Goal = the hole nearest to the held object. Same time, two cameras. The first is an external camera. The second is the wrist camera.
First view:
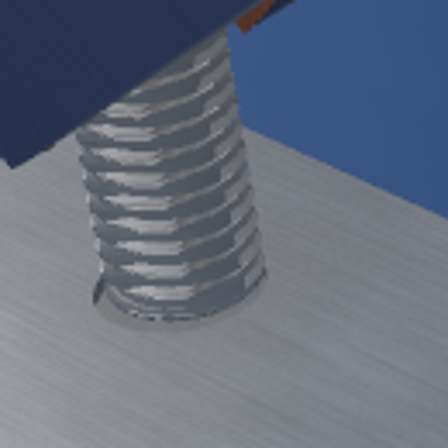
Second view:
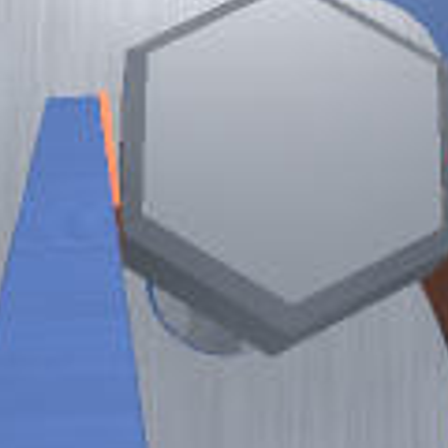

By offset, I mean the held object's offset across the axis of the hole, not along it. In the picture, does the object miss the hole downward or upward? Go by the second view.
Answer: It misses downward in the picture.

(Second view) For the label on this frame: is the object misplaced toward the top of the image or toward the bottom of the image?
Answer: Bottom
